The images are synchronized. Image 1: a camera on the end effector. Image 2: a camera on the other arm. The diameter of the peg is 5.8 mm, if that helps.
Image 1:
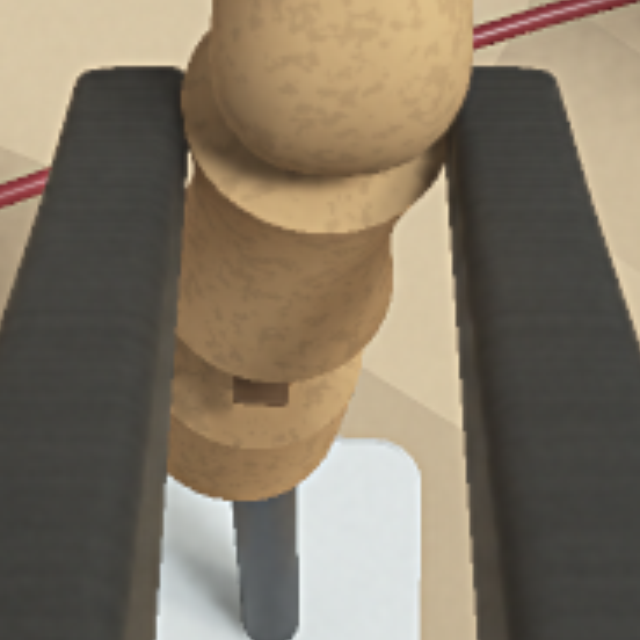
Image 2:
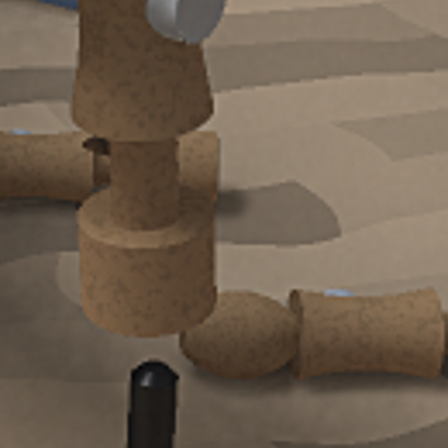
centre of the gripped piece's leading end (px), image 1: (237, 402)
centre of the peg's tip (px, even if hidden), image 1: (259, 406)
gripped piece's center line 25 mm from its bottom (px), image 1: (272, 276)
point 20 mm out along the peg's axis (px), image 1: (253, 308)
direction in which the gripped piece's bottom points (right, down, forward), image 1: [-0.12, 0.47, 0.88]
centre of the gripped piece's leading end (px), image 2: (148, 302)
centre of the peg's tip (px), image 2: (155, 366)
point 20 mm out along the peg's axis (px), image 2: (164, 217)
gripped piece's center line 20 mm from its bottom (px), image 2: (143, 157)
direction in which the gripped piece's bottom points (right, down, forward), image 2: [0.12, 0.86, 0.49]
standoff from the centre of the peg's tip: 7.3 mm
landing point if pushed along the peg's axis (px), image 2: (145, 356)
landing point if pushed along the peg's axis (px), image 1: (239, 435)

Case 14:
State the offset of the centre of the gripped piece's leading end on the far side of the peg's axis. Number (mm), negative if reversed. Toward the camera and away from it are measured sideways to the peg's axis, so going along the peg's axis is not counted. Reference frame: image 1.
-2.3

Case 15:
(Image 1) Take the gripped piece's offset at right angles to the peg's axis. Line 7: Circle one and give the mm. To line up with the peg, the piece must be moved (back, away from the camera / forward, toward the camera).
Back, away from the camera, 2.3 mm

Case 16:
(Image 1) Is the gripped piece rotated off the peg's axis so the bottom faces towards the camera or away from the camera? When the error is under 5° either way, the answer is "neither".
neither

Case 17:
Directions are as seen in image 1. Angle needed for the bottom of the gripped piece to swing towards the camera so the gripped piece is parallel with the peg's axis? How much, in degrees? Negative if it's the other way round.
1

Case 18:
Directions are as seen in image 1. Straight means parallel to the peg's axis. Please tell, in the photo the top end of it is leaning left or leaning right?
right

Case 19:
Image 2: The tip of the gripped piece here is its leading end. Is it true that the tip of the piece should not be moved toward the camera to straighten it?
No

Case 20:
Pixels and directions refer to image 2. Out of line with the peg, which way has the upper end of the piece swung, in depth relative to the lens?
Toward the lens
